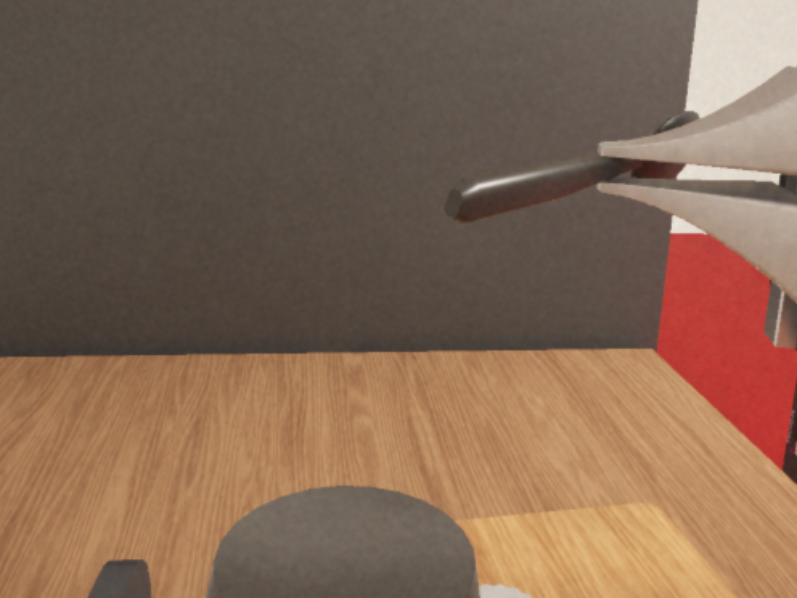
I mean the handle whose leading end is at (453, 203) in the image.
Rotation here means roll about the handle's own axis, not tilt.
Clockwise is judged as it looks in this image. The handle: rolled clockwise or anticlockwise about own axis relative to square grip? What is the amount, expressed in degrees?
clockwise, 19°

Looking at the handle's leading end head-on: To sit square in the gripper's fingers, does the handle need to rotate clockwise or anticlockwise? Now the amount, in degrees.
anticlockwise, 19°

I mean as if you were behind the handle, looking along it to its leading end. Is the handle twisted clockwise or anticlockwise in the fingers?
anticlockwise
